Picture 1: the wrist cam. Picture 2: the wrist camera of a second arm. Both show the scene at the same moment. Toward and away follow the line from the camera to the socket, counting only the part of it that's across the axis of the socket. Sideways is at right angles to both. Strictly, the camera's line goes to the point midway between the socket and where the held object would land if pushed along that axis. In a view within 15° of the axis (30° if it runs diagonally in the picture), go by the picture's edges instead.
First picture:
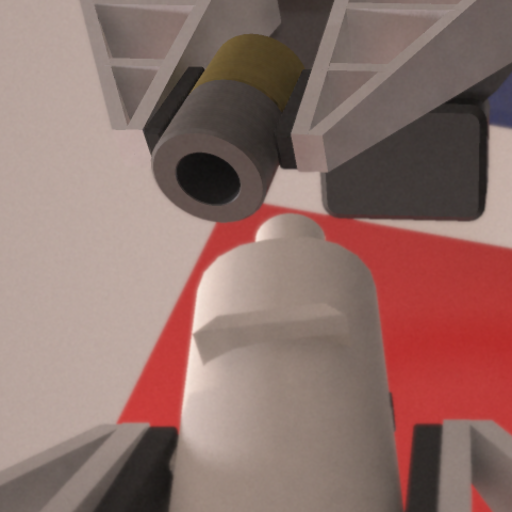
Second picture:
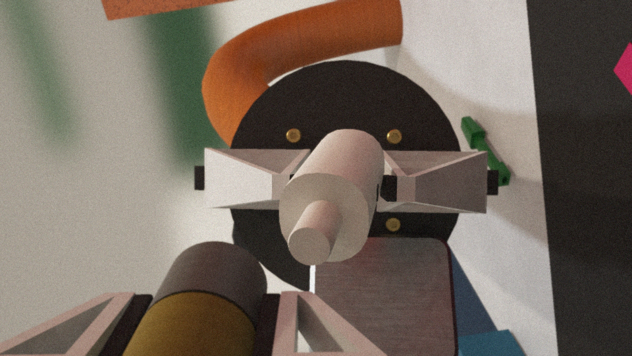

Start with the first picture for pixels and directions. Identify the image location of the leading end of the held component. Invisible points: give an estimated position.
(290, 239)
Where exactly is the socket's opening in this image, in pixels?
(208, 179)
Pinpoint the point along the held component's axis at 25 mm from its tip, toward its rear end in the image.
(291, 442)
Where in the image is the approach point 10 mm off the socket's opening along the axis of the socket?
(178, 236)
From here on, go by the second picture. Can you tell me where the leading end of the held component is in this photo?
(309, 246)
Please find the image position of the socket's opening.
(218, 283)
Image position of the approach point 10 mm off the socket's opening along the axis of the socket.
(231, 246)
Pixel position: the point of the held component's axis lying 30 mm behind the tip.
(342, 178)
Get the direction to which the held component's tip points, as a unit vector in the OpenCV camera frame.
[-0.22, 0.34, -0.91]
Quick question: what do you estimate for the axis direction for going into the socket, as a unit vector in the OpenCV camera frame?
[0.00, 0.35, -0.94]
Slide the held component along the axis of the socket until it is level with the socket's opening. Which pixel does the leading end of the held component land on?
(308, 284)
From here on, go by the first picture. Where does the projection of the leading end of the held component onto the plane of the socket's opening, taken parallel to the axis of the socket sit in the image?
(311, 180)
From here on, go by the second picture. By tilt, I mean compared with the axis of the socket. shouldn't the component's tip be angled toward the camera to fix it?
yes
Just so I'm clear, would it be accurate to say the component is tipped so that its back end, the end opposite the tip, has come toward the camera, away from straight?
Yes
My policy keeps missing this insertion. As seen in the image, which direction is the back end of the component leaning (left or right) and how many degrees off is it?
Right, 13 degrees
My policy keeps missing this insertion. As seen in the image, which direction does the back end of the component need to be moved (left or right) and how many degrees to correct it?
Left, 13 degrees
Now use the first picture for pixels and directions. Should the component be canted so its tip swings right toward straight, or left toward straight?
Right
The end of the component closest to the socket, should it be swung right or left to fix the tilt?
It should be swung right.
